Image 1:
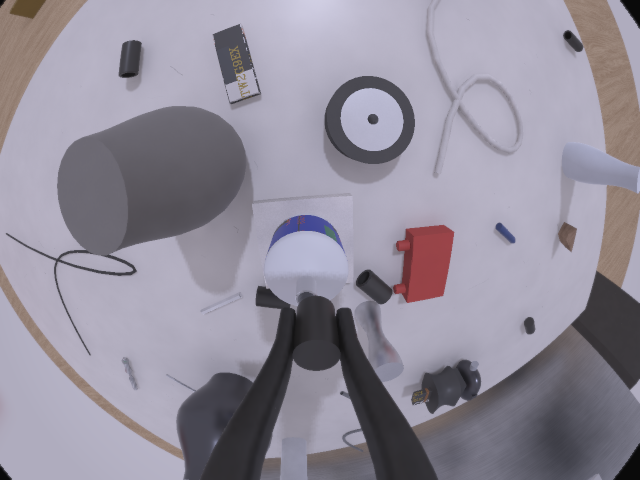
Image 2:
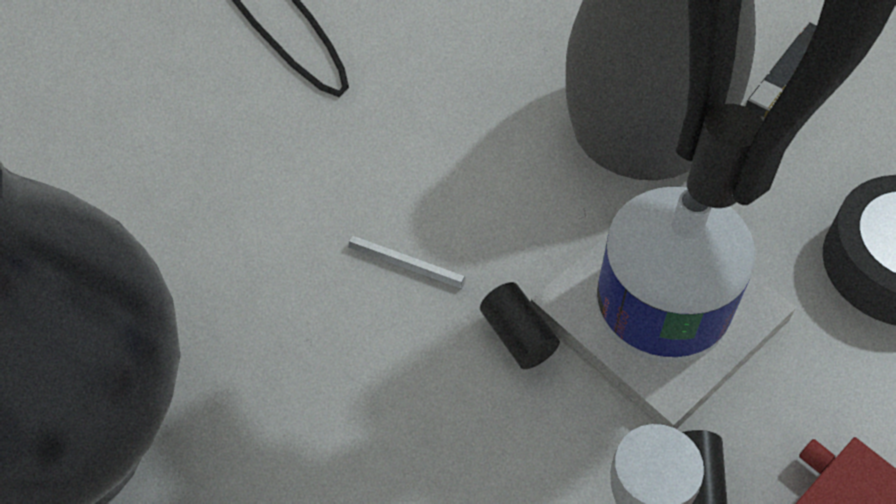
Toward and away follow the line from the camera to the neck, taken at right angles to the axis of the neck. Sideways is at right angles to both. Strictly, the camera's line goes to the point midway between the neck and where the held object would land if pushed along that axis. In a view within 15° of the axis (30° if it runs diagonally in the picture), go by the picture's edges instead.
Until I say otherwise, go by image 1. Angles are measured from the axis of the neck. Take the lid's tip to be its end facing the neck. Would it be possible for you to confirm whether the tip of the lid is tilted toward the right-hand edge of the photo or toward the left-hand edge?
It is tilted toward the right-hand edge.

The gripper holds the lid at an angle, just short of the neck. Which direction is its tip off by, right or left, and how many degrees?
Right, 2 degrees

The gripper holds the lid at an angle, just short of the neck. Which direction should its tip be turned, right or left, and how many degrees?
Left, 2 degrees

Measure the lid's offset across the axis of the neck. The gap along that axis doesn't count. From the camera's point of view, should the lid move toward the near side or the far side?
Toward the far side.

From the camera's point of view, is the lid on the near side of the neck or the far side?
The near side.

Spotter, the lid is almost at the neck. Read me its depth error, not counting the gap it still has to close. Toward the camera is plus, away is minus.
+0.8 mm

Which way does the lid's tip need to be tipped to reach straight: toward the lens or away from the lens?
Toward the lens, by 3°.

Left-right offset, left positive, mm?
-3.8 mm

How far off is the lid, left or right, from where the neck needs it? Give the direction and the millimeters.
3.8 mm right

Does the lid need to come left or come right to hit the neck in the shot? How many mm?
Left, 3.8 mm
